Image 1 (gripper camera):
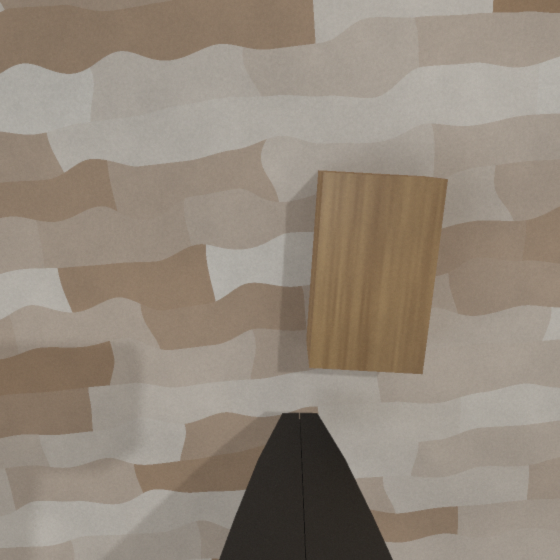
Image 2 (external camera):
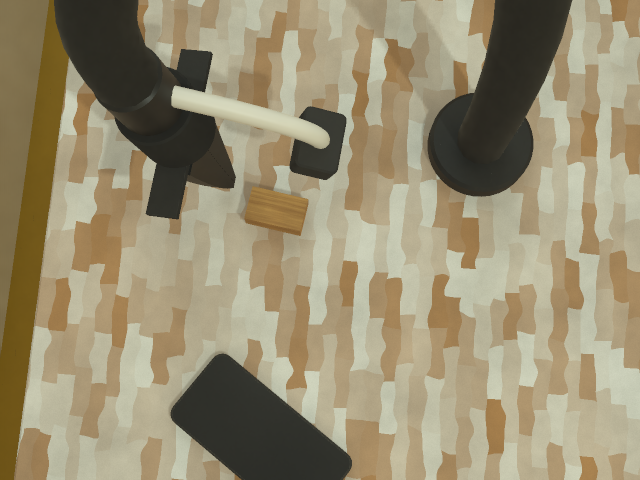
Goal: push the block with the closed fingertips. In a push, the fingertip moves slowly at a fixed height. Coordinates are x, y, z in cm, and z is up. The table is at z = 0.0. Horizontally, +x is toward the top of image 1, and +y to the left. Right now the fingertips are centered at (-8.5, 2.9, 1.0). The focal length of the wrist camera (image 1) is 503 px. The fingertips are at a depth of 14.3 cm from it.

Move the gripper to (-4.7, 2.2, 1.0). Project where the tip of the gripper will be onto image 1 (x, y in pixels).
(328, 299)

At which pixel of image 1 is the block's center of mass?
(368, 269)

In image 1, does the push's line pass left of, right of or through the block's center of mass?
Left of it

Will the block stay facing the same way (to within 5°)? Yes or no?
No
